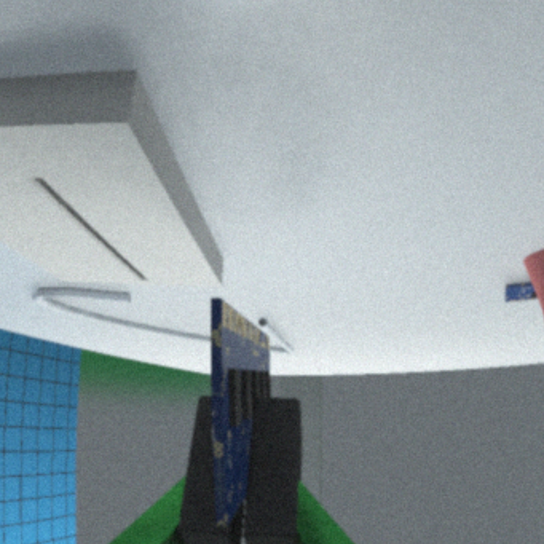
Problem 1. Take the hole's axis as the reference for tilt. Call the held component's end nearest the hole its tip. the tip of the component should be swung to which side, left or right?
right

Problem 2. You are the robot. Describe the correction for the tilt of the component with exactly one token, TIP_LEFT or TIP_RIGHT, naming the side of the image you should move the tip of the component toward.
TIP_RIGHT

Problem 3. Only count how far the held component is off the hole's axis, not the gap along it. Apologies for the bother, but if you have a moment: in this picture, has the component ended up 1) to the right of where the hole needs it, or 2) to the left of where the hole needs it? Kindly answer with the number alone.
1

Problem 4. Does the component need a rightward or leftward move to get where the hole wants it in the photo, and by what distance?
Leftward, 35 mm

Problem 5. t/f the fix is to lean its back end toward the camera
true

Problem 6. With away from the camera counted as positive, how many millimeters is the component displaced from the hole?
-20 mm

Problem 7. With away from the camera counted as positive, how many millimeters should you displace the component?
20 mm

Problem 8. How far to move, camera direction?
20 mm away from the camera.
